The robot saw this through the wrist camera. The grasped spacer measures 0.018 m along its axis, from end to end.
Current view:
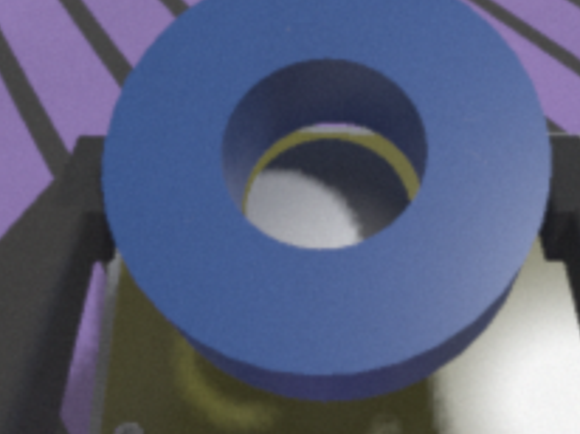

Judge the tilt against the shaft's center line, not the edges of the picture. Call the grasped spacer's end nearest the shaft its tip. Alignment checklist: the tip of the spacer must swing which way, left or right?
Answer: left
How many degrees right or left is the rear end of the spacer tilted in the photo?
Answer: 3° left.
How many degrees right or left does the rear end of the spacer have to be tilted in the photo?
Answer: 3° right.
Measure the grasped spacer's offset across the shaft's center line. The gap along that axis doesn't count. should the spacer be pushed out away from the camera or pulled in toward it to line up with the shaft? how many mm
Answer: pushed out away from the camera, 1.3 mm
